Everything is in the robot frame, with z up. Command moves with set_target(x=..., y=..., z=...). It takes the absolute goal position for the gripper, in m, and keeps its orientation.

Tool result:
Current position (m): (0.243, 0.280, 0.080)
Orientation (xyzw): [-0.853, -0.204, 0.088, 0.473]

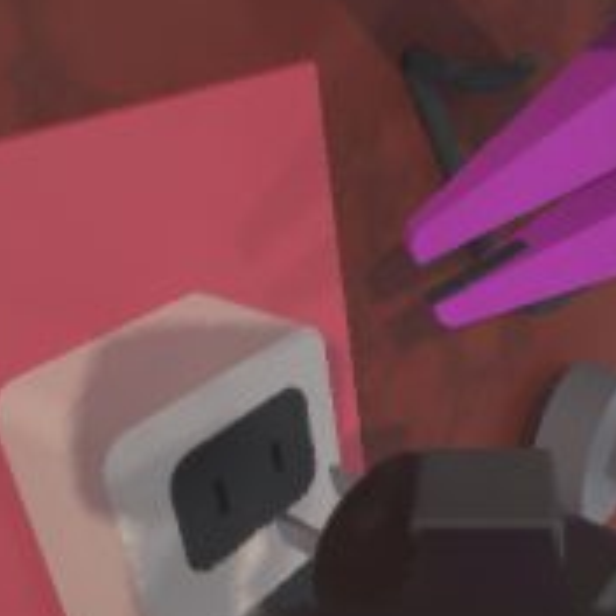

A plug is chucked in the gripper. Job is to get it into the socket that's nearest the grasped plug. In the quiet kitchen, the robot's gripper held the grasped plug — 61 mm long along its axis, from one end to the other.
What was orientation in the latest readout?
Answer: [-0.853, -0.204, 0.088, 0.473]
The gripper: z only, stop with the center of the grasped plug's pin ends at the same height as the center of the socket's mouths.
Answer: set_target(x=0.243, y=0.280, z=0.071)
